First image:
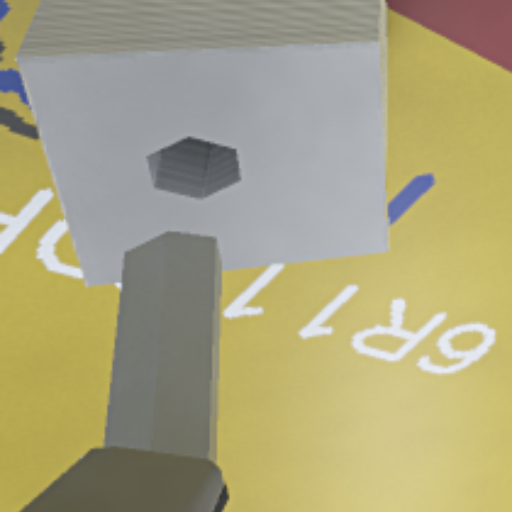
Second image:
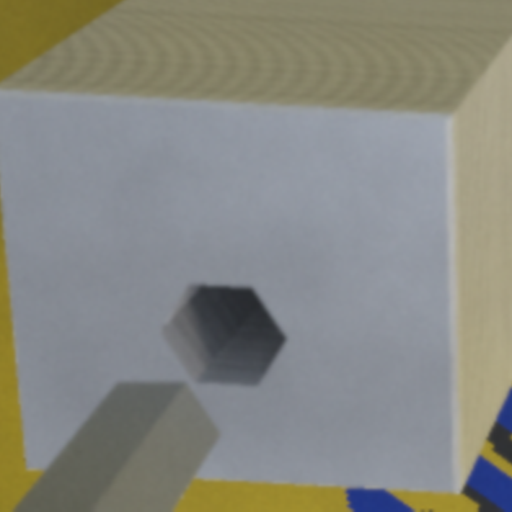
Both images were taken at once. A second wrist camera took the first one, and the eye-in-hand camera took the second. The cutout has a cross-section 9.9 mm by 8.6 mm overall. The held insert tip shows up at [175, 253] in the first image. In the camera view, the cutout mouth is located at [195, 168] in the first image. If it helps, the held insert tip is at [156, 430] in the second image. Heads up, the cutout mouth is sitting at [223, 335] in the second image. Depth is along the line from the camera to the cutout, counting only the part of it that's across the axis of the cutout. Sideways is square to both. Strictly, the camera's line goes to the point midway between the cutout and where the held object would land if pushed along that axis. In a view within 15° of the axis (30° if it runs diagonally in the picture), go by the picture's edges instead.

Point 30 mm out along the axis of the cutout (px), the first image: [144, 418]
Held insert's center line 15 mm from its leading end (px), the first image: [165, 391]
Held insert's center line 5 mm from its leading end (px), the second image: [127, 470]
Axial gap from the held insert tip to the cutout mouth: 11 mm
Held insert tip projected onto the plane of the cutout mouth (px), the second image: [230, 340]
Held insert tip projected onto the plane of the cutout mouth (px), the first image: [191, 172]
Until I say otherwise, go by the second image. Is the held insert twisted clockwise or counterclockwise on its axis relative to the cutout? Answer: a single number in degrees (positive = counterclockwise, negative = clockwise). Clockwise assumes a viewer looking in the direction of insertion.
0
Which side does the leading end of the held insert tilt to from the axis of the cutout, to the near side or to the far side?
Far side
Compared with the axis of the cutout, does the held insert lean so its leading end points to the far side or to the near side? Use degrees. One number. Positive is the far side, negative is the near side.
+7
